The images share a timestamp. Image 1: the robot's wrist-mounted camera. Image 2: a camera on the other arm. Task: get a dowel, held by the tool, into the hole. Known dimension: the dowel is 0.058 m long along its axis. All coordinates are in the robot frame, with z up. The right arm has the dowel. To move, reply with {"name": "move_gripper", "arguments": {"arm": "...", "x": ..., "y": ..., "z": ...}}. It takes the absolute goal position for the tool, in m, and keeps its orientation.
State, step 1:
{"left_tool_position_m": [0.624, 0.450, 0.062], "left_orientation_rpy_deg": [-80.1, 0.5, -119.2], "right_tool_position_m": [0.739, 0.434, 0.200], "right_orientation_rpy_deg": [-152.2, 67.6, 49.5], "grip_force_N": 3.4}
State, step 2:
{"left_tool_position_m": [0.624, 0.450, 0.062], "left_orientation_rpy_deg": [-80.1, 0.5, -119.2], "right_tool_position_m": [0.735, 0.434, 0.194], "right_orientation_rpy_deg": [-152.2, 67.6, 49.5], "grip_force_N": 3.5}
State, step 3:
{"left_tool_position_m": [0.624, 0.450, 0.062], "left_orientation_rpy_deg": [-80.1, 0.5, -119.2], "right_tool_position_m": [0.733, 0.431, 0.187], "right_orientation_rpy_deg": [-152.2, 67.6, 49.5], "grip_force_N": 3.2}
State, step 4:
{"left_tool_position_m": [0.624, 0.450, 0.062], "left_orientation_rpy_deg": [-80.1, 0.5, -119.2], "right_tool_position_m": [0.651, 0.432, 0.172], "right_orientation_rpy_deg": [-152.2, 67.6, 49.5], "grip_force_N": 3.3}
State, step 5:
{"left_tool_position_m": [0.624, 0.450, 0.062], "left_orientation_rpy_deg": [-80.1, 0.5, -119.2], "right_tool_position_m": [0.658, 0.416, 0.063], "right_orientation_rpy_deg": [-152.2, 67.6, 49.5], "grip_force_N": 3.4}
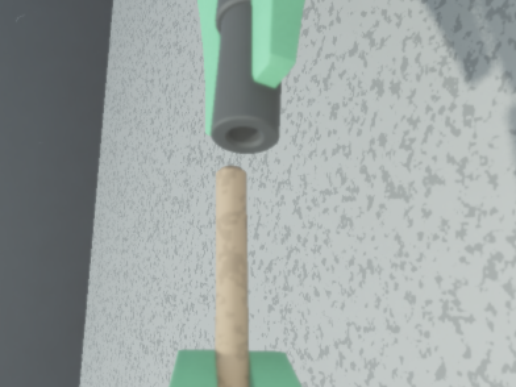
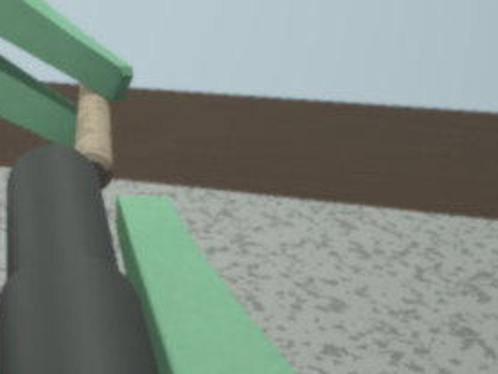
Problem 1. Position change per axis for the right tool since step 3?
[-0.075, -0.015, -0.124]
